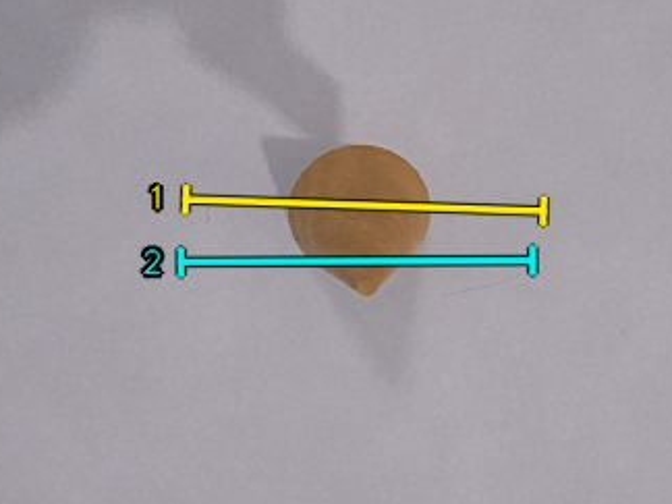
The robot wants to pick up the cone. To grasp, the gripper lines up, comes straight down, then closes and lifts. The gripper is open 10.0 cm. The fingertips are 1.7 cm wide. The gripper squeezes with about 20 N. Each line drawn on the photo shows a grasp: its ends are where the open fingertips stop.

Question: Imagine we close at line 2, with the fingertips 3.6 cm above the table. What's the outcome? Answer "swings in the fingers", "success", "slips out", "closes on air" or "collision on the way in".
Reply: success
